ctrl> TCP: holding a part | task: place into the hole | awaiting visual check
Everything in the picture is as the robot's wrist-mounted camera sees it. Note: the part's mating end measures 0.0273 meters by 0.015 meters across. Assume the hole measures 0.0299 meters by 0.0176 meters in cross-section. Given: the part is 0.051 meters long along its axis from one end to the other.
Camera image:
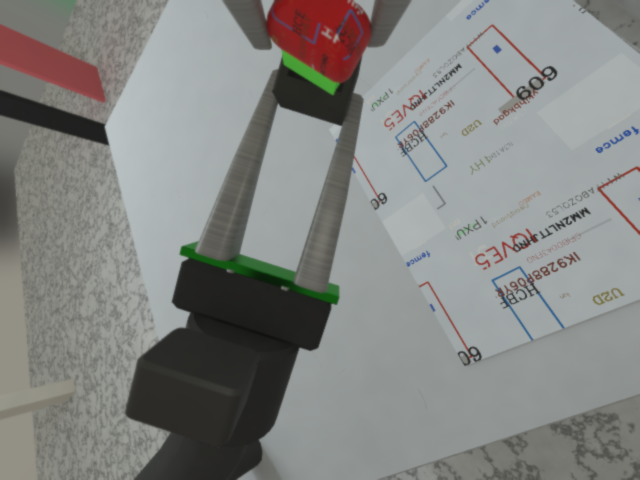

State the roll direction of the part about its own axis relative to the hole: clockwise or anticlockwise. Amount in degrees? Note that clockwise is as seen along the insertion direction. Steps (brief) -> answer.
Across its leading end, its midline runs from (292, 52) to (339, 81)
Matched to the hole, that would run from (290, 57) to (341, 75)
So it's rolled about 12° clockwise
Final answer: 12° clockwise
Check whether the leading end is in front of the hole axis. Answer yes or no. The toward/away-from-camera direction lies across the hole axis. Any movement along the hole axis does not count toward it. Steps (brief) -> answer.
Leading end at (316, 66), hole at (319, 67)
Gap along the axis ≈ 11.8 mm
Pushed straight in, it lands at (317, 76)
Its miss has a component of 9.4 px toward the viewer
Scale that way ≈ 2.01 px/mm
Offset = 9.4 / 2.01 = 4.7 mm
Final answer: yes
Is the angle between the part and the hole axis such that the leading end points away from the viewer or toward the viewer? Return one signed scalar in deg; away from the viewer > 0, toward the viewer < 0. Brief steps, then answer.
If it were straight, the part would be seen about 23° from end-on
It's seen about 21° from end-on
Its rear end leans 23 - 21 = 2° toward the viewer, so its leading end points away from the viewer
Final answer: 2
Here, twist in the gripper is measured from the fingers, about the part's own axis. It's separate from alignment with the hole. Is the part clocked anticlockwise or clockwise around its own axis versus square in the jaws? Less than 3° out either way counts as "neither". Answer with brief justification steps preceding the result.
Across its leading end, its midline runs from (292, 52) to (339, 81)
Square in the fingers, that would run from (289, 67) to (343, 66)
So it's rolled about 31° clockwise
Final answer: clockwise
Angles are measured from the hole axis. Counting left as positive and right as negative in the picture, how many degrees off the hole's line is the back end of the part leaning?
-5°
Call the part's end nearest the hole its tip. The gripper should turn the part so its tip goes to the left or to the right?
So the tip goes to the right.
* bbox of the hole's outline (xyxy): [286, 41, 351, 92]
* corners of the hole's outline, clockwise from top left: (296, 41), (351, 58), (341, 92), (286, 75)
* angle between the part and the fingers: 8°
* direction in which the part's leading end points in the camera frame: [-0.04, -0.14, 0.99]
